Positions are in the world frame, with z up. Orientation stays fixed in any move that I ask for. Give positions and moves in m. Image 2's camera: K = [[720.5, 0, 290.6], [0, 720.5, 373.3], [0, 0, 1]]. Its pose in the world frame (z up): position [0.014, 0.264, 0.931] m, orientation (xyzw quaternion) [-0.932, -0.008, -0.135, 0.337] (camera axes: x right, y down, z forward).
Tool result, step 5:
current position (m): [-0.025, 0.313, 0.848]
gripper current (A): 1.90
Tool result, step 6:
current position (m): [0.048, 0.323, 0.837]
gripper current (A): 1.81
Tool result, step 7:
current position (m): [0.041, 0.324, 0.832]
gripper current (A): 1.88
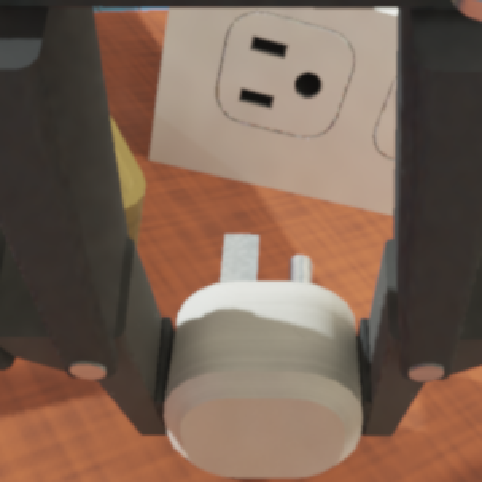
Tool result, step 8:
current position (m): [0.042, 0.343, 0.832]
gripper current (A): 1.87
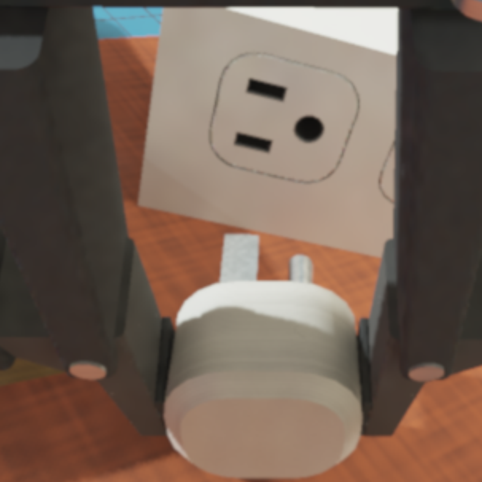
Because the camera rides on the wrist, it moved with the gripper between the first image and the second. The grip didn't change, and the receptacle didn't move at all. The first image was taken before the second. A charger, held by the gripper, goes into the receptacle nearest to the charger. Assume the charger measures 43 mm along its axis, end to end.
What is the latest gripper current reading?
1.87 A
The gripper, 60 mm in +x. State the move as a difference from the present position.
[0.060, 0.000, 0.000]
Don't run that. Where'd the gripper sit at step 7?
[0.041, 0.324, 0.832]
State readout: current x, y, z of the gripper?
[0.042, 0.343, 0.832]
